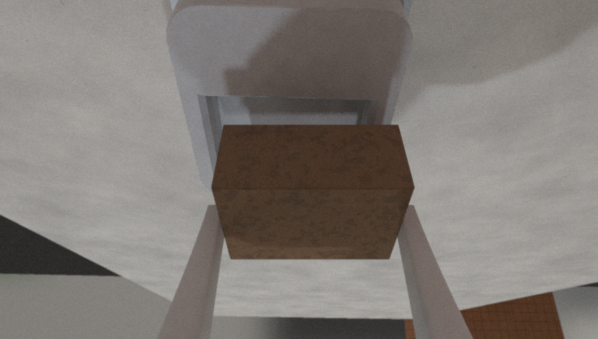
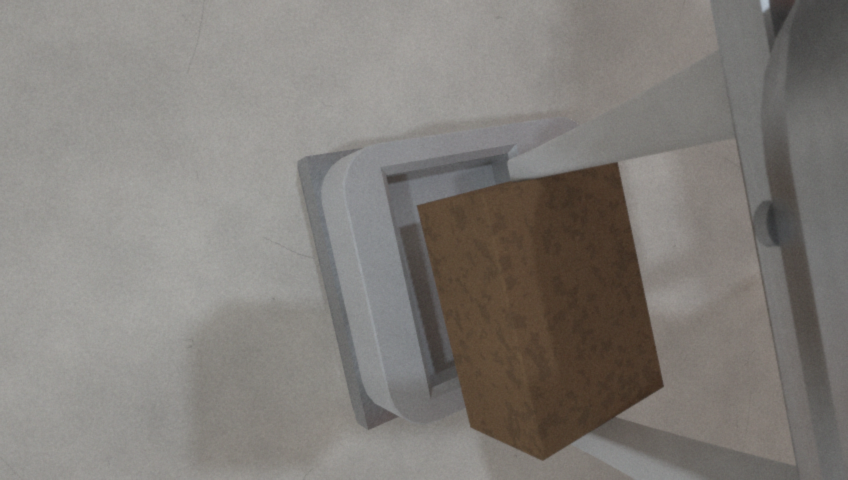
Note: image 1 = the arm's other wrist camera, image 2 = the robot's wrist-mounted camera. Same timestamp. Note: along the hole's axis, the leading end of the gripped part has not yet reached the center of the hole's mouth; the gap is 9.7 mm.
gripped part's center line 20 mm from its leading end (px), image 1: (310,214)
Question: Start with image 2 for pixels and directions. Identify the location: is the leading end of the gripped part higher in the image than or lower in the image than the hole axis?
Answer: lower
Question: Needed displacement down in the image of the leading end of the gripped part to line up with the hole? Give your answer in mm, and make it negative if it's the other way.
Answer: -7
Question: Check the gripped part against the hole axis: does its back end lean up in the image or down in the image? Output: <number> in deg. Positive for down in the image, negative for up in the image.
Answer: 0
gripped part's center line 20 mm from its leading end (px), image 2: (565,298)
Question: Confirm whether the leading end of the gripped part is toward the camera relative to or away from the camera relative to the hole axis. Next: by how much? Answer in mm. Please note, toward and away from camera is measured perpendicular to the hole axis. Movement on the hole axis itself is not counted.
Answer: away, 2 mm
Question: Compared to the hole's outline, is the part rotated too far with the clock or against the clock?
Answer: against
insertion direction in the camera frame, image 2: [-0.49, 0.04, 0.87]
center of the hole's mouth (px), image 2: (476,264)
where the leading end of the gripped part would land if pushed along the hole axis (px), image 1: (309,145)
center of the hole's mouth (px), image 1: (288,144)
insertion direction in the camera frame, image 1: [0.00, -0.74, 0.67]
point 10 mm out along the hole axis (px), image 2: (500,264)
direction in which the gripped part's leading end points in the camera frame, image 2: [-0.49, 0.04, 0.87]
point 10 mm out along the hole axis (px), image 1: (287,165)
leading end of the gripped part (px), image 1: (309,165)
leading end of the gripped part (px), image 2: (505,294)
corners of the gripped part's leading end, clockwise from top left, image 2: (415,205), (538,173), (581,368), (469,427)
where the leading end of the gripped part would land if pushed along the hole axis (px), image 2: (482,292)
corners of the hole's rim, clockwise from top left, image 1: (204,99), (372,104), (355,181), (219,178)
